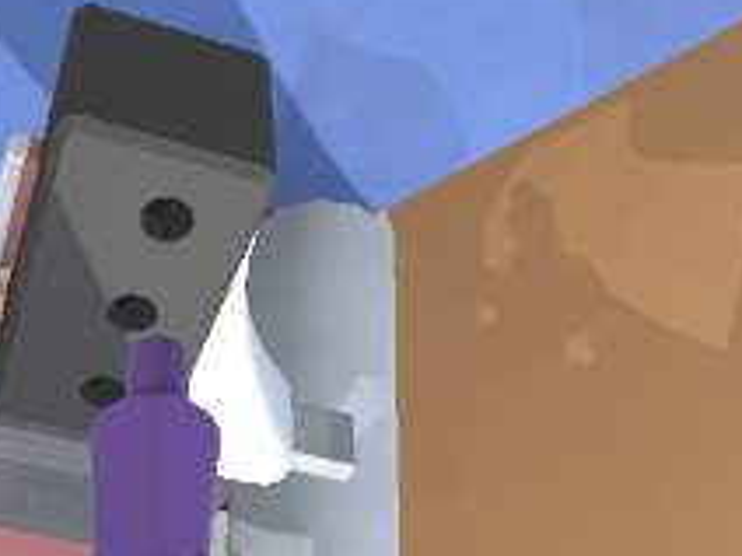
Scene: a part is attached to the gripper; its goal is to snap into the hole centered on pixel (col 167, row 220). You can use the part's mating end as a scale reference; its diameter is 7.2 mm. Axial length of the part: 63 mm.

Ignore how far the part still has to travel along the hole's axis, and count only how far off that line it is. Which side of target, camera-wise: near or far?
Near.

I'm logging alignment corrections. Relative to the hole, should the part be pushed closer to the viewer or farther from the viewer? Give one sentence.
It should be pushed farther from the viewer.
